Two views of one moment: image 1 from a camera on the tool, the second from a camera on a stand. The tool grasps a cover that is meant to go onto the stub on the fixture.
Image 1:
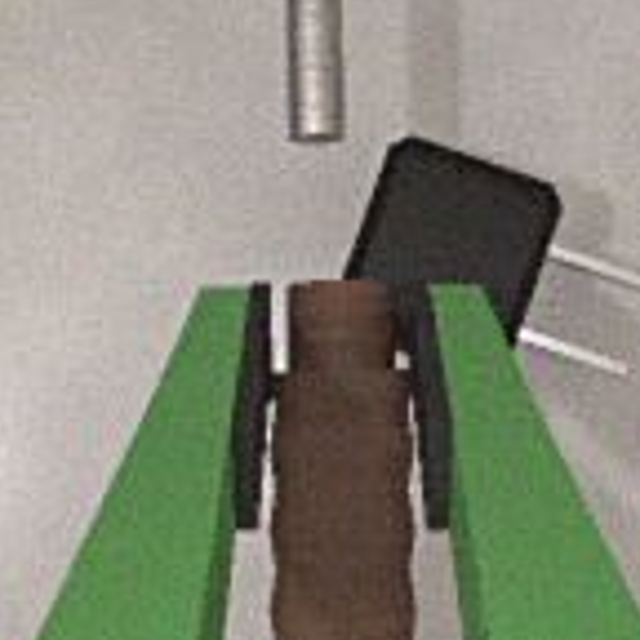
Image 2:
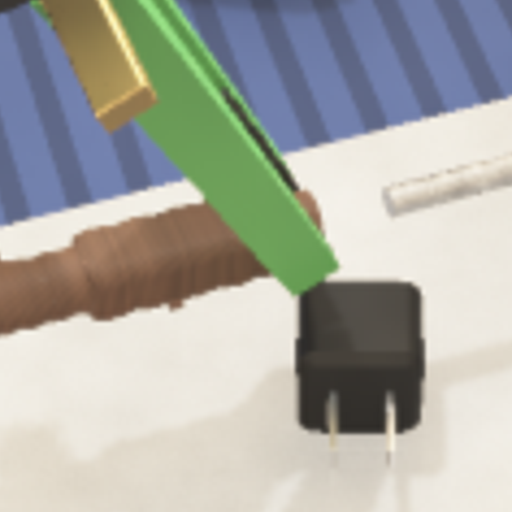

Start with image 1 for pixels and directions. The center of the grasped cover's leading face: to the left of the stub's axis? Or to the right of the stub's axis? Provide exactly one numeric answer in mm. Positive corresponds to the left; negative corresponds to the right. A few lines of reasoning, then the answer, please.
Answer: Leading end at (340, 284), stub at (316, 139)
Gap along the axis ≈ 18.9 mm
Pushed straight on, it lands at (337, 132)
Its miss has a component of 21.0 px to the right
Scale that way ≈ 8.02 px/mm
Offset = 21.0 / 8.02 = 2.6 mm
Final answer: -2.6

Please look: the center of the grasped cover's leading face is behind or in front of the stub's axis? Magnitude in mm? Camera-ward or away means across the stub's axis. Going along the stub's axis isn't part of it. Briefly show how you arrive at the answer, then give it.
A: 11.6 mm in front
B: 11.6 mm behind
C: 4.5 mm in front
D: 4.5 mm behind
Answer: Image 1: leading end at (340, 284), stub at (316, 139)
Image 2: leading end at (314, 218), stub at (388, 202)
Let g be the gap along the axis, d the offset away from image 1's camera, and s the offset to the right in image 1
s ≈ 2.6 mm
In image 1 it looks 17.7 mm out along the axis: 0.98 g + 0.18 d = 17.7
In image 2 it looks -1.0 mm across the axis (down is positive): 0.66 d + 0.75 s = -1.0
Solving: g = 18.9 mm, d = -4.5 mm
Final answer: C

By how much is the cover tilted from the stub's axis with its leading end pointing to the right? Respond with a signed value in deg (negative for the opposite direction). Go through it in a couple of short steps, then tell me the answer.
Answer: Leading end at (340, 284)
30 mm back along its center line: (342, 531)
If it were straight, that would be at (344, 531)
The difference has a component of 2.3 px to the left
At about 8.26 px/mm, that's 2.3 / 8.26 = 0.3 mm
Its rear end leans asin(0.3 / 30) = 1° that way, so its leading end points to the right
Final answer: +1

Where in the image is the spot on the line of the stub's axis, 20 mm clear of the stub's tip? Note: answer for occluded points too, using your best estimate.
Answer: (319, 297)

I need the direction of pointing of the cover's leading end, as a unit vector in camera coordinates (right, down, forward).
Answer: [-0.01, -1.00, 0.07]

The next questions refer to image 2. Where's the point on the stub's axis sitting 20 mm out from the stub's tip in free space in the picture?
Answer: (304, 225)

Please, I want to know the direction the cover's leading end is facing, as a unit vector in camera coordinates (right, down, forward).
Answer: [0.94, -0.27, 0.21]

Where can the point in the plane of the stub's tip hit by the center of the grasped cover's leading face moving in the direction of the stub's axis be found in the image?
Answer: (393, 196)
